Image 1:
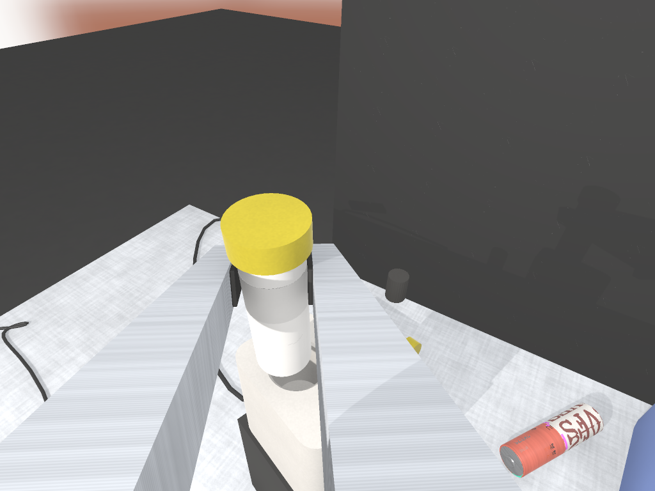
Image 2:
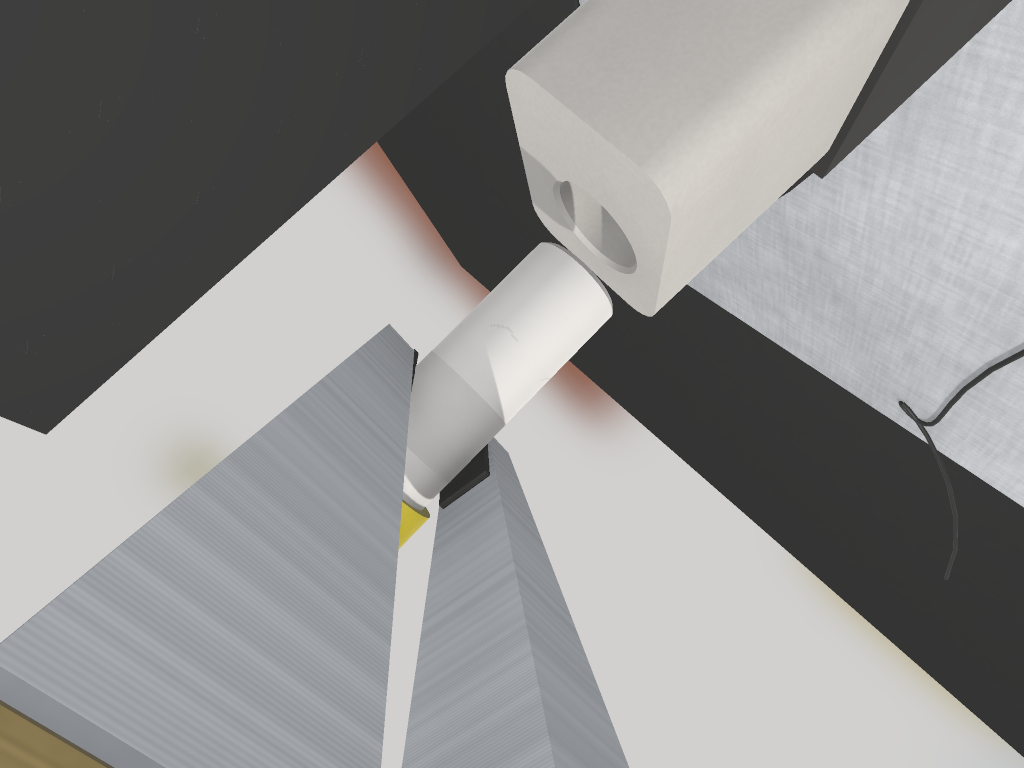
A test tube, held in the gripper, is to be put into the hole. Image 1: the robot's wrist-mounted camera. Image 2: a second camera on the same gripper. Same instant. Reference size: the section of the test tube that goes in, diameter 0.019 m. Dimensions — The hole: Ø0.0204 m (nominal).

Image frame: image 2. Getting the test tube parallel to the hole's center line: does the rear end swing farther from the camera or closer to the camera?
Farther

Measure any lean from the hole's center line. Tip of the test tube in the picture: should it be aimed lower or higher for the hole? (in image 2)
lower

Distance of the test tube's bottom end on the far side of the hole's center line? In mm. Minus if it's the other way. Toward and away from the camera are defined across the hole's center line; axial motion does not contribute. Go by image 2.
-0.4
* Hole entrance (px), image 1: (297, 363)
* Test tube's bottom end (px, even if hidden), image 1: (284, 353)
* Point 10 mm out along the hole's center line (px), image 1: (296, 346)
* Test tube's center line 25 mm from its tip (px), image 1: (278, 307)
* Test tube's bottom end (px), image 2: (578, 277)
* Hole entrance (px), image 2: (594, 228)
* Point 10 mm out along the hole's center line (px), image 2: (555, 264)
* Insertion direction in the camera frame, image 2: [0.73, -0.68, 0.06]
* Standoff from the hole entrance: 8.5 mm
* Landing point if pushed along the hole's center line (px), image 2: (611, 246)
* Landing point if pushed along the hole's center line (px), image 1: (285, 368)

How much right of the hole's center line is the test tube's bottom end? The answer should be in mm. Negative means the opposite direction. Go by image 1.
-4.5

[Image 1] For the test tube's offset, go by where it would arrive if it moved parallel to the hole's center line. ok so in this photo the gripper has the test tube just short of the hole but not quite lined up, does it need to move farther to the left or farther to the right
farther to the right
